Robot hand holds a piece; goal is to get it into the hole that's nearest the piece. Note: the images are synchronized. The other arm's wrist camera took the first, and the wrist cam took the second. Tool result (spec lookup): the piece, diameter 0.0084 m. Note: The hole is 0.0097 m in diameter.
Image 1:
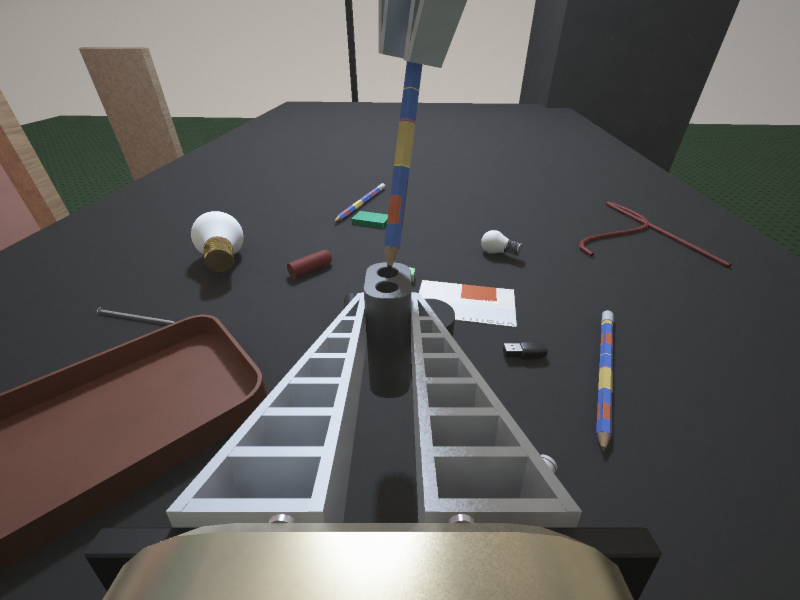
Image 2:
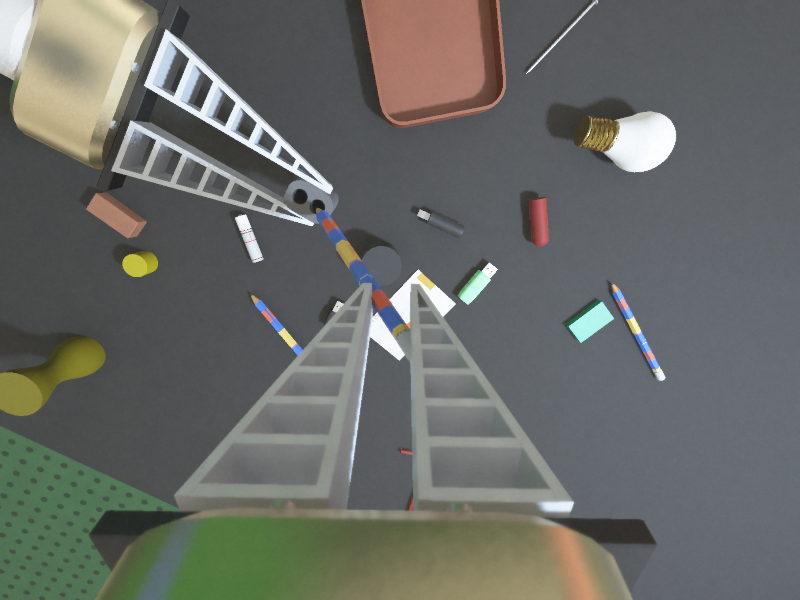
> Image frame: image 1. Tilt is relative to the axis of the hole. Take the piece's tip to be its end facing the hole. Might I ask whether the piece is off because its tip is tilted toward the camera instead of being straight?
Yes
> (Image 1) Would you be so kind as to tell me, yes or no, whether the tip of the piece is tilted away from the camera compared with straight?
No
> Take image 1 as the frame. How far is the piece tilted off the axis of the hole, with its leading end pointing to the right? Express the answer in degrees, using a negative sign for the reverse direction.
-8
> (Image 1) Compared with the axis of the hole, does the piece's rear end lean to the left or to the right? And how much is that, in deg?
8 degrees right
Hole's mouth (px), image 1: (387, 272)
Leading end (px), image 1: (389, 271)
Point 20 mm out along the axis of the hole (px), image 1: (387, 232)
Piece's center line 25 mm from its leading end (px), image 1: (395, 217)
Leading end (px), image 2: (316, 207)
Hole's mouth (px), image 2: (317, 206)
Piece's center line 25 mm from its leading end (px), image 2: (329, 226)
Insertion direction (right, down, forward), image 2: [-0.09, -0.32, 0.94]
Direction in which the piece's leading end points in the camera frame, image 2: [-0.46, -0.62, 0.64]
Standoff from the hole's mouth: 0.4 mm
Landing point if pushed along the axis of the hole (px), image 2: (316, 207)
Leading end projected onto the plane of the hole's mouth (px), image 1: (389, 272)
